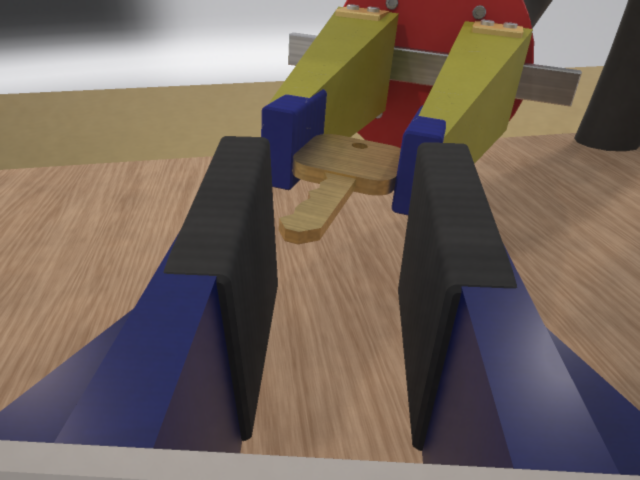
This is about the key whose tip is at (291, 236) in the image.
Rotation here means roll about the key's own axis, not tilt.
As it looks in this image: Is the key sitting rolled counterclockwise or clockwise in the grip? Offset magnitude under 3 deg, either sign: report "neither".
neither

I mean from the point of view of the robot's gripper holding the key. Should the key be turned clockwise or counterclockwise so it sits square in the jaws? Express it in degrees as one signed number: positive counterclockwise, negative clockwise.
-1.0
